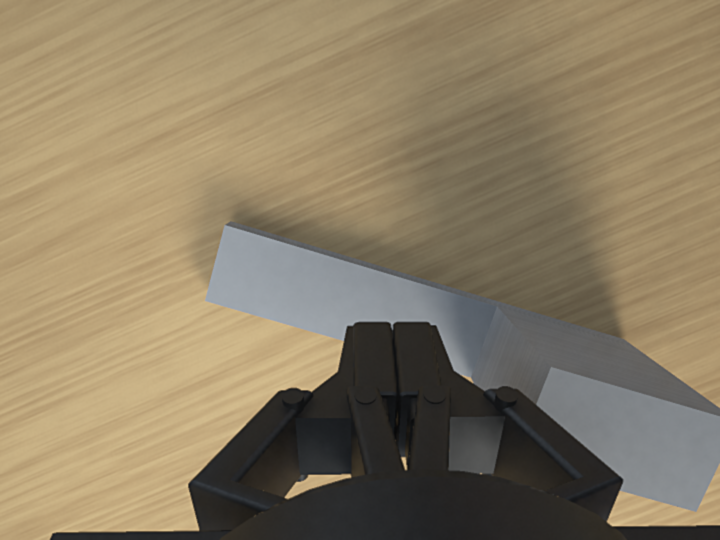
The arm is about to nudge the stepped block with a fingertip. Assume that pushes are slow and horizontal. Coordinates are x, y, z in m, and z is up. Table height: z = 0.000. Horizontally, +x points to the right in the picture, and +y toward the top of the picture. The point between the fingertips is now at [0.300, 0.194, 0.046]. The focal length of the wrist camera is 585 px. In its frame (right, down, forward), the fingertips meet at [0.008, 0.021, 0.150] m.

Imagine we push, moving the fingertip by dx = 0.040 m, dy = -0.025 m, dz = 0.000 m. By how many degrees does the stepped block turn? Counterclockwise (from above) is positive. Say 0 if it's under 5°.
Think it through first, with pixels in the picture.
The push goes from [390, 353] to [538, 442].
In the picture, it goes mostly right.
The center of mass is at [524, 368]. Projected to the push's height, it's at [548, 398].
The push's line passes below the center of mass.
Pushing right, below the center of mass, turns it counterclockwise.
Answer: 30
